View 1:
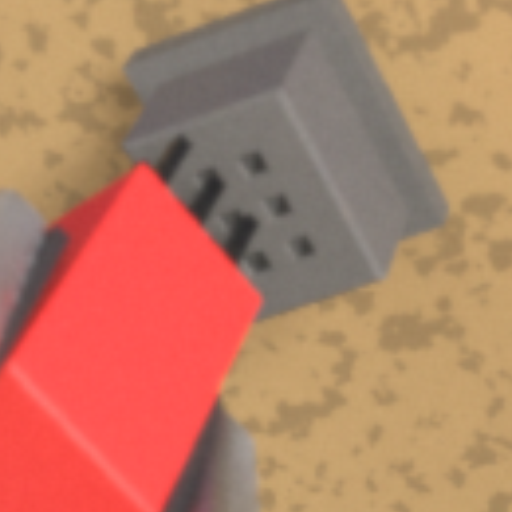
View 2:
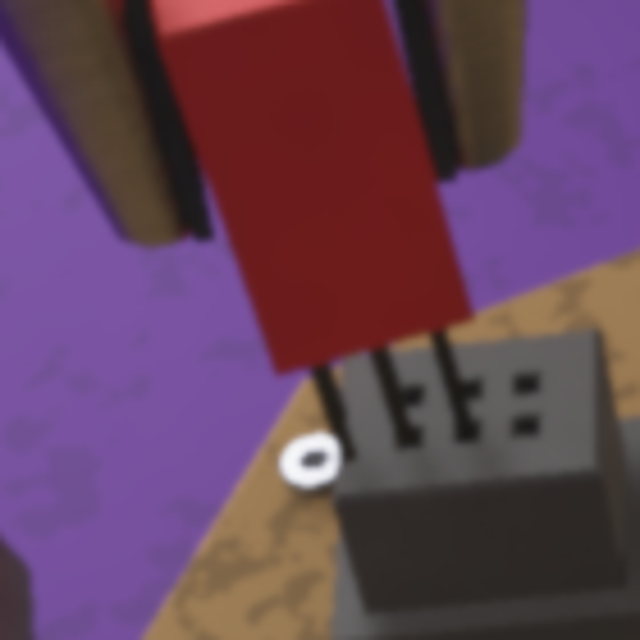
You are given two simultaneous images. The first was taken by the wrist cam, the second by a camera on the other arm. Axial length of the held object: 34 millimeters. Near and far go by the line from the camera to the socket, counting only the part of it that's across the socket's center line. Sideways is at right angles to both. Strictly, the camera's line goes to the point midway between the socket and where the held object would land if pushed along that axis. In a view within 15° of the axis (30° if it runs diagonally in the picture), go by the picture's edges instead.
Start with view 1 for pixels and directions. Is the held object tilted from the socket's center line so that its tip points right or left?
right
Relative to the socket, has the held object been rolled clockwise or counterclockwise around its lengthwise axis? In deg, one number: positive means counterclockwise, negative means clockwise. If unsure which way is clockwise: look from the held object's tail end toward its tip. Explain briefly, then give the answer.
Across its tip, its midline runs from (157, 149) to (234, 239)
Matched to the socket, that would run from (167, 144) to (224, 244)
So it's rolled about 12° counterclockwise
Final answer: 12
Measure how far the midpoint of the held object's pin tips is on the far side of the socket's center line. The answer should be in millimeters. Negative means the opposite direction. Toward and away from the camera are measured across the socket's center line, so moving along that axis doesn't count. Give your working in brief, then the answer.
View 1: tip at (196, 195), socket at (255, 215)
View 2: tip at (401, 419), socket at (468, 410)
Let g be the gap along the axis, d the offset away from view 1's camera, and s the offset to the right in view 1
s ≈ -4.1 mm
In view 1 it looks 0.4 mm out along the axis: 0.53 g + 0.84 d + 0.02 s = 0.4
In view 2 it looks 0.4 mm out along the axis: 0.72 g - 0.61 d + 0.33 s = 0.4
Solving: g = 1.9 mm, d = -0.6 mm
Final answer: -0.6
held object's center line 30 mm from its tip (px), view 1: (51, 438)
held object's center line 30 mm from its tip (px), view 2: (274, 18)
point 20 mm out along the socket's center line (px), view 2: (406, 156)
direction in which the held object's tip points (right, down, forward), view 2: [0.15, 0.68, 0.71]
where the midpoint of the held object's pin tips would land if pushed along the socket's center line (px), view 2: (407, 441)
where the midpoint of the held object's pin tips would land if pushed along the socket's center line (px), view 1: (203, 181)
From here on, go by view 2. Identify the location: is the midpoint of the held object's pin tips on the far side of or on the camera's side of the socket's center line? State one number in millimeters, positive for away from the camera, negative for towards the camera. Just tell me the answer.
-1.3
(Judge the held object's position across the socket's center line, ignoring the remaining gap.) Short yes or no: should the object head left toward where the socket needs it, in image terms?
No
